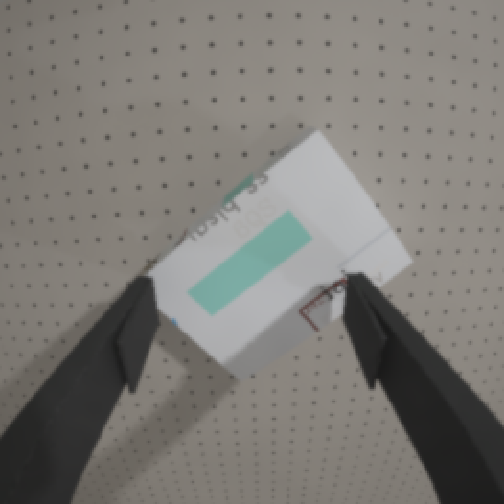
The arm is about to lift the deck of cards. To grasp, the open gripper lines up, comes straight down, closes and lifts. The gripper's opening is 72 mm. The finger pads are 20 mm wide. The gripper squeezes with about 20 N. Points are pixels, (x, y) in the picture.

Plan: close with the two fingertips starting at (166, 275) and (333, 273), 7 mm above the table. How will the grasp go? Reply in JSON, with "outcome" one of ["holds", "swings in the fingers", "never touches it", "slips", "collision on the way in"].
{"outcome": "collision on the way in"}
